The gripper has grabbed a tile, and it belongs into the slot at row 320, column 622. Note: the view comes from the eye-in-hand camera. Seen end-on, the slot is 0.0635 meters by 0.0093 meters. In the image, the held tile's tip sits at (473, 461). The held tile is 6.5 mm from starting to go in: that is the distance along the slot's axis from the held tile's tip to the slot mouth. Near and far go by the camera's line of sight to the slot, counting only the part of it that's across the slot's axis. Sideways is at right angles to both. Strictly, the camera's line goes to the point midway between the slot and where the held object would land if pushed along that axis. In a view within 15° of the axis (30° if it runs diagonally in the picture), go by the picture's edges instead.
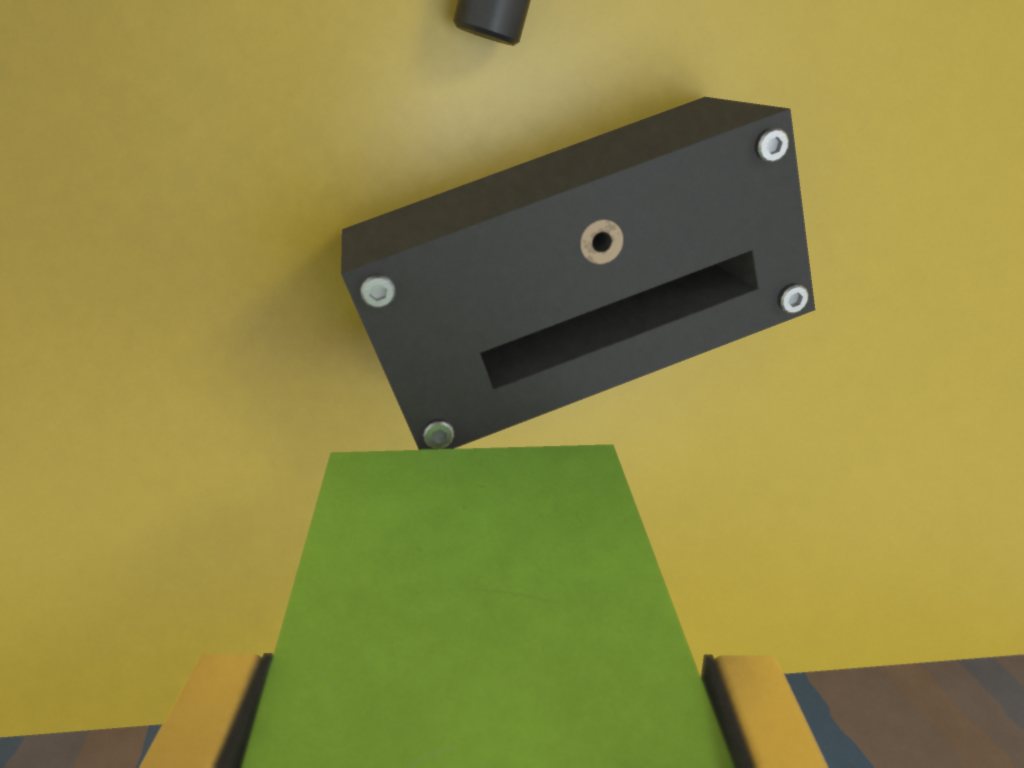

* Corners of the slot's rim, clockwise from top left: (480, 353), (752, 250), (758, 289), (493, 389)
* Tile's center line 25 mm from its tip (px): (477, 533)
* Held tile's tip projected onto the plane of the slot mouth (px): (469, 446)

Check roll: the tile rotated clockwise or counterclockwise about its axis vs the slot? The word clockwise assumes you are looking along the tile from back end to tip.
Clockwise

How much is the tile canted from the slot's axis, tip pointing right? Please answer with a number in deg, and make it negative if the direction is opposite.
8

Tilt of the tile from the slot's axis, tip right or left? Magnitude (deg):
8° right

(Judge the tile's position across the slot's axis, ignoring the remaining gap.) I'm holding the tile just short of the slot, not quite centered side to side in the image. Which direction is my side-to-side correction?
Rightward.

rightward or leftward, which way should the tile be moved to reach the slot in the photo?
rightward

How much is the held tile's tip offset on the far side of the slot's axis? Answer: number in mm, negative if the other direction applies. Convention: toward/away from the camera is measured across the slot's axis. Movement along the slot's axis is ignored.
8.1

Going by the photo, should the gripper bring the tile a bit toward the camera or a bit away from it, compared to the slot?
A bit toward the camera, 8.1 mm.
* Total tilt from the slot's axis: 8°
